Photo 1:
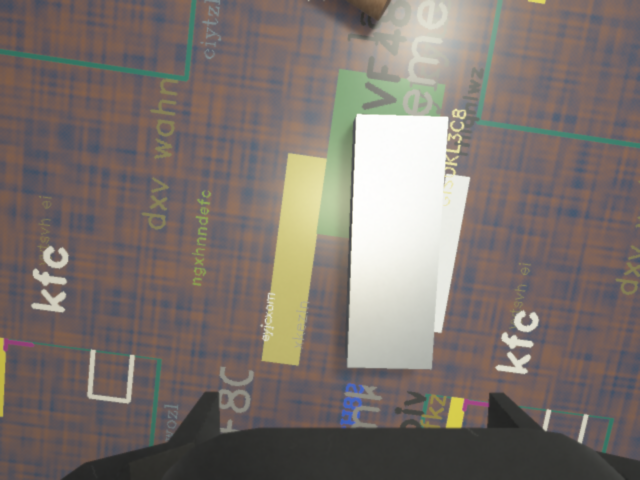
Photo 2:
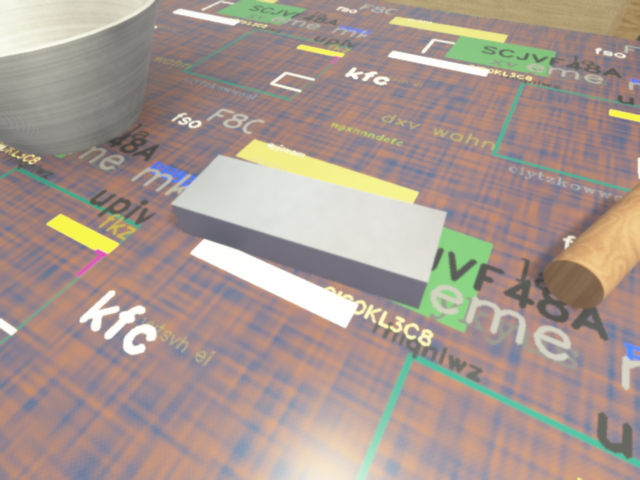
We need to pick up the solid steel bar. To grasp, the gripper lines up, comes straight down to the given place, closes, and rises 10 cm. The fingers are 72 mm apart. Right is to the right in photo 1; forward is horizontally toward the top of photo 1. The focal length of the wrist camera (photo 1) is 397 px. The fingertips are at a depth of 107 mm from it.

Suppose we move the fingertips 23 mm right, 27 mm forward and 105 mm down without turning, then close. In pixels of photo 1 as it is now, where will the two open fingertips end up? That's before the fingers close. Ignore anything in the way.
[311, 255] and [448, 256]

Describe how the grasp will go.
It's held firmly, and lifts cleanly.

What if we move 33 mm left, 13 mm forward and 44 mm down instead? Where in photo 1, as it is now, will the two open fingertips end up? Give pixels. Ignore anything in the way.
[159, 318] and [351, 319]

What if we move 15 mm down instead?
[231, 389] and [467, 390]
